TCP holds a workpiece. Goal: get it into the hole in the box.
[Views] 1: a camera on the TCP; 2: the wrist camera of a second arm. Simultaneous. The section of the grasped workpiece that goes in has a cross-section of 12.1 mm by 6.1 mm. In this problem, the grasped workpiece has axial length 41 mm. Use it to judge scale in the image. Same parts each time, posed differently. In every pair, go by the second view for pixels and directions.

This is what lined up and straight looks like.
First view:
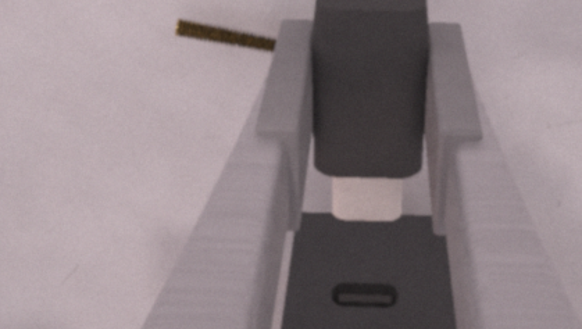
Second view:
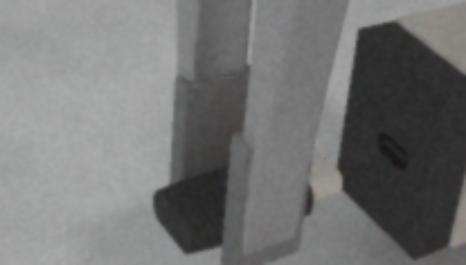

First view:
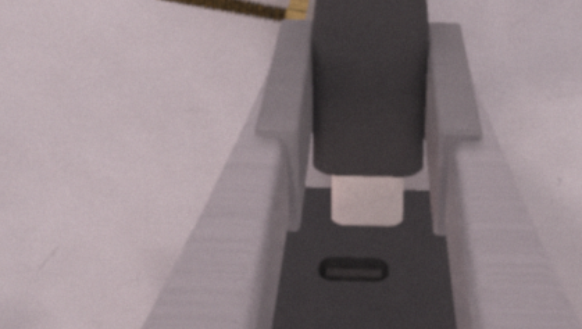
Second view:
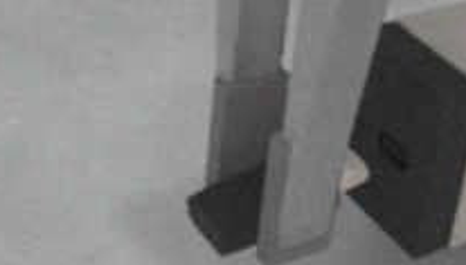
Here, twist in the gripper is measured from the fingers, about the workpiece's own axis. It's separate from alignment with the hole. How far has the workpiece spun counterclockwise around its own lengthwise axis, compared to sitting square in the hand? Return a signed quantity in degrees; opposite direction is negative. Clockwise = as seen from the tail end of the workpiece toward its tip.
0
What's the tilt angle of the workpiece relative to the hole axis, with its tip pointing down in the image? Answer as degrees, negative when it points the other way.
-5
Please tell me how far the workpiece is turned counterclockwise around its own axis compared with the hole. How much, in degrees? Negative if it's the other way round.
0
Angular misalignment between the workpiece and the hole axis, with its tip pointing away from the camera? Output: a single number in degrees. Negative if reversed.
-5
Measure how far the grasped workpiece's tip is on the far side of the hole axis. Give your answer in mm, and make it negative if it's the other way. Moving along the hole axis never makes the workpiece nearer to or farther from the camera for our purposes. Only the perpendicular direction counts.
3
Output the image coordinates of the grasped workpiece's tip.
(353, 161)
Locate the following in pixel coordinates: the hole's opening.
(392, 150)
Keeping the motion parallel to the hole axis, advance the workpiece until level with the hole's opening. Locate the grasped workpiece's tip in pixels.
(386, 151)

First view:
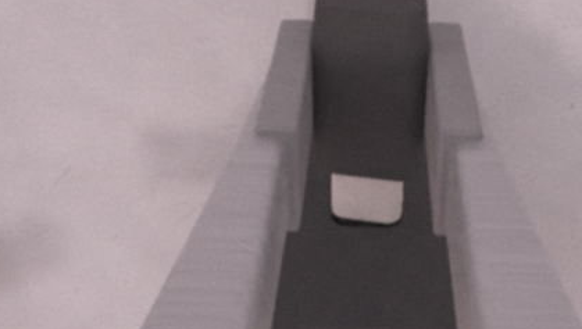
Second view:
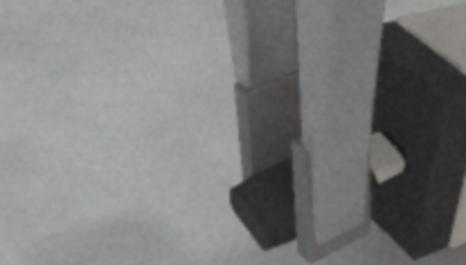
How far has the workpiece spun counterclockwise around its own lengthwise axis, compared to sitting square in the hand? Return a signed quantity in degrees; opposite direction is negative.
-9
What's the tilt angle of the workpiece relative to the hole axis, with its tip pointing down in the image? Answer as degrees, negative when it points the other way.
-7
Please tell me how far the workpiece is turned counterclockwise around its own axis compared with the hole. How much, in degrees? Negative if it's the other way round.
-9
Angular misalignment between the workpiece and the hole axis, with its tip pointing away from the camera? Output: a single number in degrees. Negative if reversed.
-7
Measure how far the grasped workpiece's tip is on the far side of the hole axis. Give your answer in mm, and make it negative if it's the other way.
0
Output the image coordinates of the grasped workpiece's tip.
(390, 151)
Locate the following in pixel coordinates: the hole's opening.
(392, 150)
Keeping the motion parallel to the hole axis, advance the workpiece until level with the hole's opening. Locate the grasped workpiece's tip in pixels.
(392, 150)

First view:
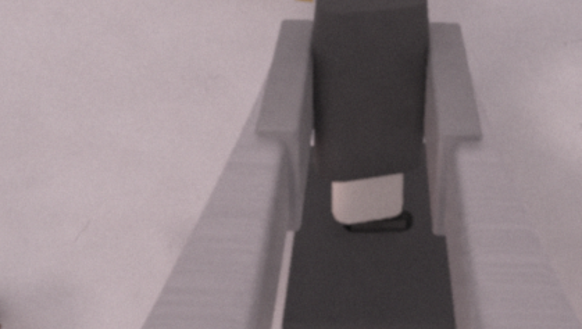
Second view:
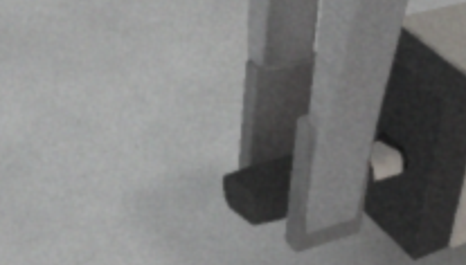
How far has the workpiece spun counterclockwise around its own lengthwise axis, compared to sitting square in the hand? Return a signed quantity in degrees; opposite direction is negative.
17
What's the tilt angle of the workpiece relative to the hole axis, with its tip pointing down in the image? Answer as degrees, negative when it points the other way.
2
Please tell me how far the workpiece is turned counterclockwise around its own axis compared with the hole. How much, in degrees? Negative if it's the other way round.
17
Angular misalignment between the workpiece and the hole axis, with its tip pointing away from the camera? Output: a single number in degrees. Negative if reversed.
-4
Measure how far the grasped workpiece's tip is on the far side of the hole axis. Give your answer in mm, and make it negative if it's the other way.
-1
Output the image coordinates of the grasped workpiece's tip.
(389, 157)
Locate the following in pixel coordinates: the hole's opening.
(392, 150)
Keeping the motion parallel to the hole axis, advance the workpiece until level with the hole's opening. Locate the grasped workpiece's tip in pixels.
(397, 154)
